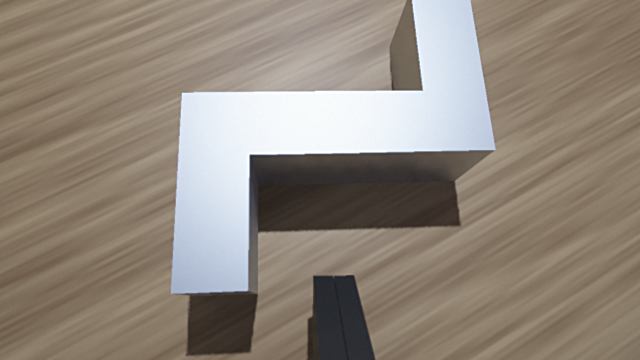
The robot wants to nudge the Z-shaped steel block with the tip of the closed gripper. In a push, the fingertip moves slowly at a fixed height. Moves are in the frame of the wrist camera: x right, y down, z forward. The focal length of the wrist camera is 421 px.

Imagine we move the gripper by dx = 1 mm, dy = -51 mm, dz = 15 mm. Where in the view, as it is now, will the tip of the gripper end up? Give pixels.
[335, 114]

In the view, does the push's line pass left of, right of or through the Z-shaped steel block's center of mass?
Through it

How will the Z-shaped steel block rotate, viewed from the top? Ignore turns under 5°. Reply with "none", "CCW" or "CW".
none
